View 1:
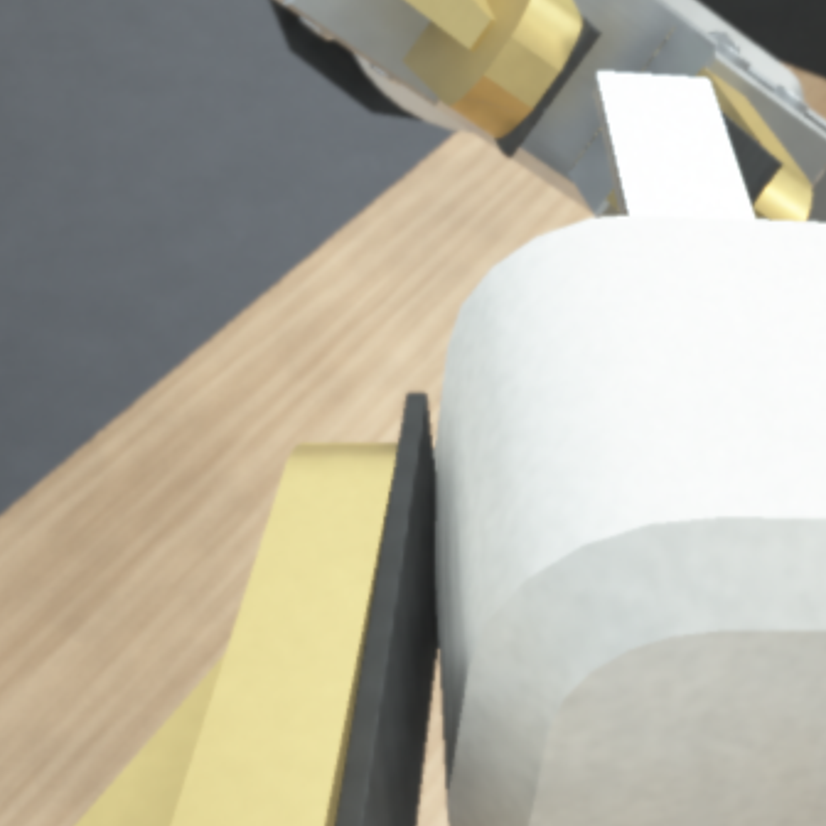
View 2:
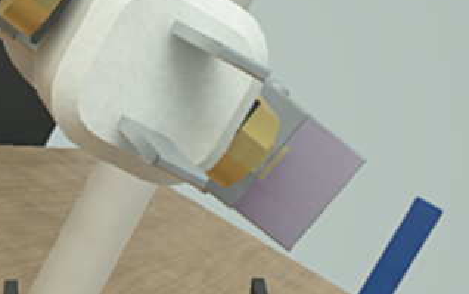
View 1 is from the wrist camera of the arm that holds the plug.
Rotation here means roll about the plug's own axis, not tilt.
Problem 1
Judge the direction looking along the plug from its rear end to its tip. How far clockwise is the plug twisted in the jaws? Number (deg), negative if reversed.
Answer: +10
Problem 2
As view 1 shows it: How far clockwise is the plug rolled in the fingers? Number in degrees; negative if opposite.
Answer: +10
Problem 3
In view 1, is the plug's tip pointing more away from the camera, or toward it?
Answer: Away
